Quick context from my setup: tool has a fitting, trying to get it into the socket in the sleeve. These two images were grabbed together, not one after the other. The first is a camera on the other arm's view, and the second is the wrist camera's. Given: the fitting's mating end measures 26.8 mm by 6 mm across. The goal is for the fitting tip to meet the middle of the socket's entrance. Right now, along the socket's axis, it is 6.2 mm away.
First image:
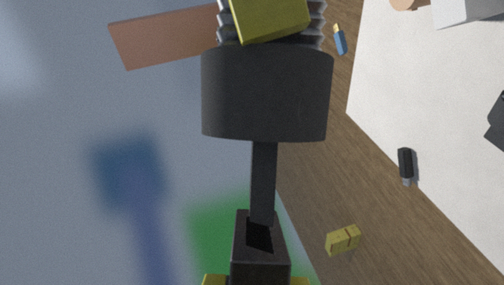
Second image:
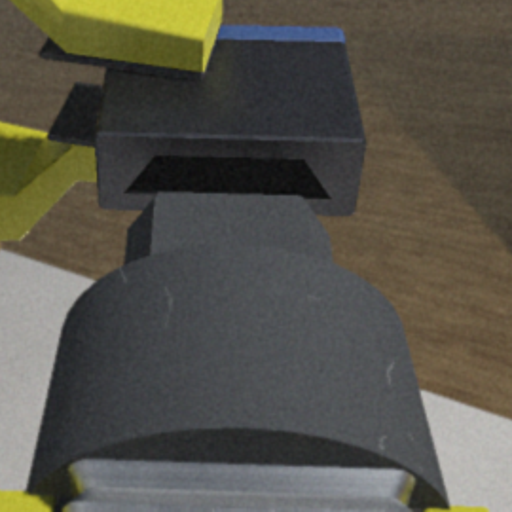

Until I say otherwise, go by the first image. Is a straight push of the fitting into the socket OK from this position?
Yes. It's lined up and straight, so guide it straight in.
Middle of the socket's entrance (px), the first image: (258, 229)
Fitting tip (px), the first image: (259, 209)
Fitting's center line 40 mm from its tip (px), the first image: (265, 71)
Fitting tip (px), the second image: (228, 209)
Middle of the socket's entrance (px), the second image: (228, 177)
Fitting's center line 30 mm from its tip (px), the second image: (233, 415)
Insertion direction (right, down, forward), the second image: [0.03, -0.58, 0.81]
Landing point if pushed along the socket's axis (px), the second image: (228, 177)
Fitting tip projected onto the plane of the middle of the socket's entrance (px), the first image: (258, 229)
